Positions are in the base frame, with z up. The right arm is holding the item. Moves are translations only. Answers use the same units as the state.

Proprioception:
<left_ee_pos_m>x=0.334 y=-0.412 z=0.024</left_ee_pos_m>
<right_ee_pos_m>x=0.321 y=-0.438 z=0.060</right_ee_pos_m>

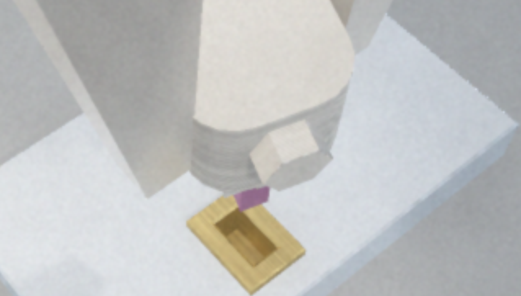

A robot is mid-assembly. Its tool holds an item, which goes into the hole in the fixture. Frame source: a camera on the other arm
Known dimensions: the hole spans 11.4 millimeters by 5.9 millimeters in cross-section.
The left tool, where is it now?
x=0.334 y=-0.412 z=0.024

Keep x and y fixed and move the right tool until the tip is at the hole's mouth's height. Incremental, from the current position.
x=0.000 y=0.000 z=-0.020
